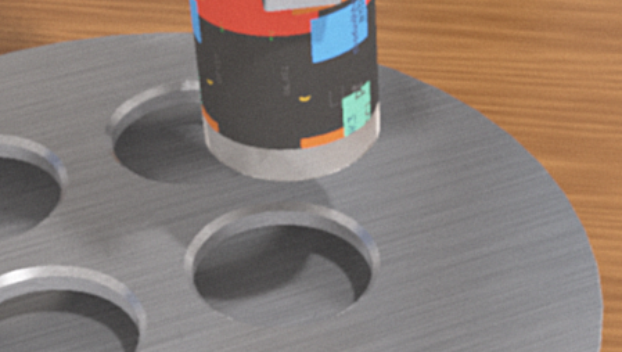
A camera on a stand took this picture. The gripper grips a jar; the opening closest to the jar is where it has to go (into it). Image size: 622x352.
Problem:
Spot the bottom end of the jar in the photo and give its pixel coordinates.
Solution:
(292, 134)

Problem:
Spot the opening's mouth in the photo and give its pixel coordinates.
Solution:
(282, 261)

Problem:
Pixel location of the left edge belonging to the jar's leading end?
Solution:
(213, 138)

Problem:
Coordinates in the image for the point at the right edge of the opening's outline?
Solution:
(372, 258)

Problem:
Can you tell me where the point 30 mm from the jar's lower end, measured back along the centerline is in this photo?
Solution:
(285, 37)

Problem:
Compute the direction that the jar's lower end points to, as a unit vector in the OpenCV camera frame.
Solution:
[0.05, 0.78, 0.62]

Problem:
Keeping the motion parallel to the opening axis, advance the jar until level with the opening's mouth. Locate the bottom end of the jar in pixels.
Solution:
(295, 250)

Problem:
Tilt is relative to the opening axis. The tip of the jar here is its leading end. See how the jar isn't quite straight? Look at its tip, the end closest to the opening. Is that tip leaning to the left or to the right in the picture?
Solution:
Right

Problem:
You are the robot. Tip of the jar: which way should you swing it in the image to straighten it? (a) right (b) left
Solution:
b

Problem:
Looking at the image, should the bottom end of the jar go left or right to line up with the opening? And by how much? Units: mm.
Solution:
Left, 3.9 mm

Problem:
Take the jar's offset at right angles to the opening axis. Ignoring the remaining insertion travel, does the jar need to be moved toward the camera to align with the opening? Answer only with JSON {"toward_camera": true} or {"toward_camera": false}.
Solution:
{"toward_camera": true}

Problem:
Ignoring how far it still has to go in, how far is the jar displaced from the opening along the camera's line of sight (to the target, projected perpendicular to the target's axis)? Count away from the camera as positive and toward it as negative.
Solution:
+4.9 mm
